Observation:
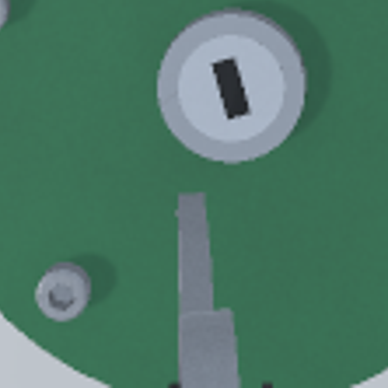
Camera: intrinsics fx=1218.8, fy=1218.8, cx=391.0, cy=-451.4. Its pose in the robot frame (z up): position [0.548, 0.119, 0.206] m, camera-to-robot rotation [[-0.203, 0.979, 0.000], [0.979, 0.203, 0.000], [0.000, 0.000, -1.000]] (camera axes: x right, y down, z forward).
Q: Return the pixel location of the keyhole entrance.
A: (231, 88)

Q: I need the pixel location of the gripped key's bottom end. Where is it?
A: (190, 204)

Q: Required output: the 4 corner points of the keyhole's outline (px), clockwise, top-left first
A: (211, 63), (234, 56), (251, 113), (227, 119)

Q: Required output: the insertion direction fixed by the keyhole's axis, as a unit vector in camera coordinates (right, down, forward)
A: [0.00, 0.00, 1.00]

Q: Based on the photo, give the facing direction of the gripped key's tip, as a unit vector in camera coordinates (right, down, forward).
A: [-0.19, 0.04, 0.98]

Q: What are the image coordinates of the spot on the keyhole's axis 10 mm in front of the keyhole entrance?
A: (219, 127)

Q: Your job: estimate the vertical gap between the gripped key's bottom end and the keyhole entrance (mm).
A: 24.7

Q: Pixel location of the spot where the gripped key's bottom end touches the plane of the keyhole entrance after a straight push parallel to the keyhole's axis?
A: (224, 93)

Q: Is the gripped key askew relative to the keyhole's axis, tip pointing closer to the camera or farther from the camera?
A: Farther

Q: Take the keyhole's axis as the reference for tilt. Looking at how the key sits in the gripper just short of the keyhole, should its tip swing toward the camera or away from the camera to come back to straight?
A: Its tip should swing 5° toward the camera.

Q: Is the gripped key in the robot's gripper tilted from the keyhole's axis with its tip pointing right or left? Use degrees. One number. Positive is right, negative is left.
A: -10

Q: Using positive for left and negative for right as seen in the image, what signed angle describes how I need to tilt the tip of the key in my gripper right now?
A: -10°

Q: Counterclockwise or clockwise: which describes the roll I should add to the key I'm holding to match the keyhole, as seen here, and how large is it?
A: Counterclockwise, 16°.

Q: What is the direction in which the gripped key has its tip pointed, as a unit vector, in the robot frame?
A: [0.08, -0.18, -0.98]

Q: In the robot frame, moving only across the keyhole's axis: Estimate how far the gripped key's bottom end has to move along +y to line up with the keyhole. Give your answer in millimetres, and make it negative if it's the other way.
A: 0.7

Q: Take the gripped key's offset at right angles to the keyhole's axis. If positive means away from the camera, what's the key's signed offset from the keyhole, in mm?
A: +0.8 mm

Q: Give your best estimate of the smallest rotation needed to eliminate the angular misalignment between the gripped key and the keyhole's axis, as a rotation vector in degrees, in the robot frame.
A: [10, 4, 0]
